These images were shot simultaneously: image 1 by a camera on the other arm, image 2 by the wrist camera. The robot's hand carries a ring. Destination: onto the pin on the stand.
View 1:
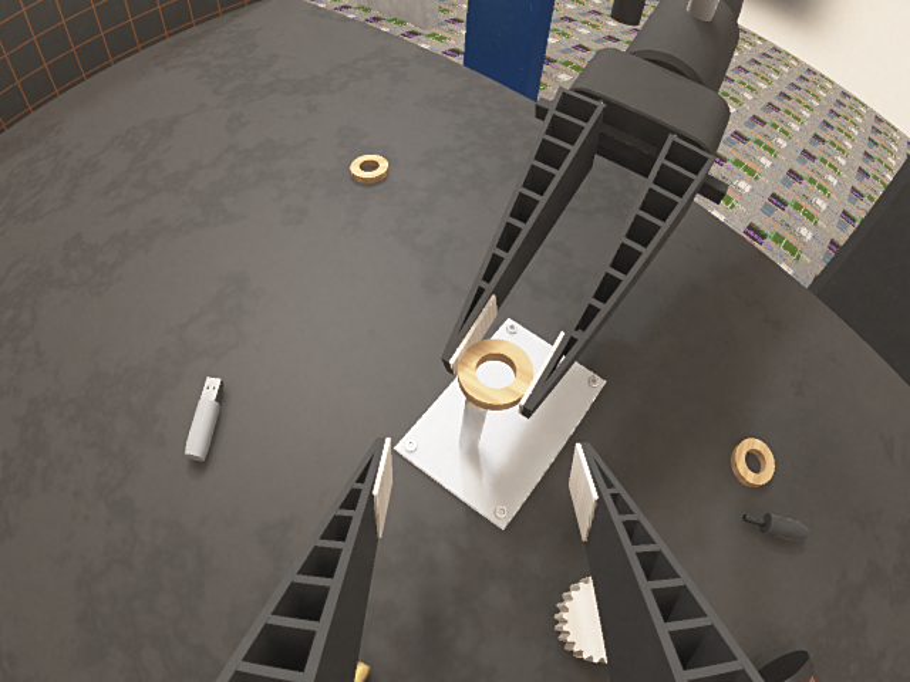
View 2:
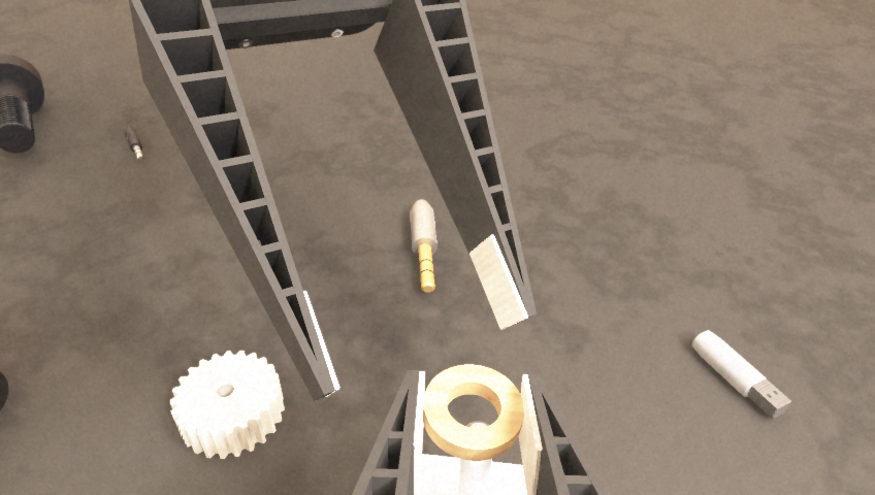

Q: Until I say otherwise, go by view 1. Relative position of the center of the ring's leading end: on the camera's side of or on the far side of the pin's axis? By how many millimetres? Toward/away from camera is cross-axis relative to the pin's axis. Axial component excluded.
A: far side, 2.9 mm

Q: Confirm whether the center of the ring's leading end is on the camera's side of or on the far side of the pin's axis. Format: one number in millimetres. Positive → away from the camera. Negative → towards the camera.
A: 2.9

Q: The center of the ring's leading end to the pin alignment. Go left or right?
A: left

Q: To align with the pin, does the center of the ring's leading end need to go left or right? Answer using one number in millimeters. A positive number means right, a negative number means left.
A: -4.0

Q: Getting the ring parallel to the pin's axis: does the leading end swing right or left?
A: left

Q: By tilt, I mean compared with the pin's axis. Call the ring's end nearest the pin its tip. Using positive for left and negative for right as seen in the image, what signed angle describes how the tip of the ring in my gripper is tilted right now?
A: -3°
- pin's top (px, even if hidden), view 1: x=478, y=398
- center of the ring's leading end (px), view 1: x=494, y=377
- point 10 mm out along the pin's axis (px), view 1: x=481, y=386
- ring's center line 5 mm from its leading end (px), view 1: x=495, y=370
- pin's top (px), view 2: x=479, y=431
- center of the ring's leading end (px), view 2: x=471, y=416
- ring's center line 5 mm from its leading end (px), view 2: x=474, y=404
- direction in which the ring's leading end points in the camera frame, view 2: [-0.08, 0.77, 0.64]
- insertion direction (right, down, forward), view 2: [-0.02, 0.77, 0.63]
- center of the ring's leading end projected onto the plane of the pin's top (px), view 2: x=469, y=444
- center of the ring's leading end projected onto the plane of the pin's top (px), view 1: x=490, y=394

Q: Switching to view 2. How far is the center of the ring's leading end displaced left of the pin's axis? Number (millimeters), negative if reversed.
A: 2.4
